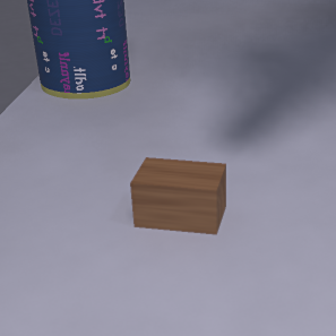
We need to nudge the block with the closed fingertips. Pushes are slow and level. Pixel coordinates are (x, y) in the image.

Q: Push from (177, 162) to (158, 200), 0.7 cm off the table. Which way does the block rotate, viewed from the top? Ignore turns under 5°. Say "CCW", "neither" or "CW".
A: CCW
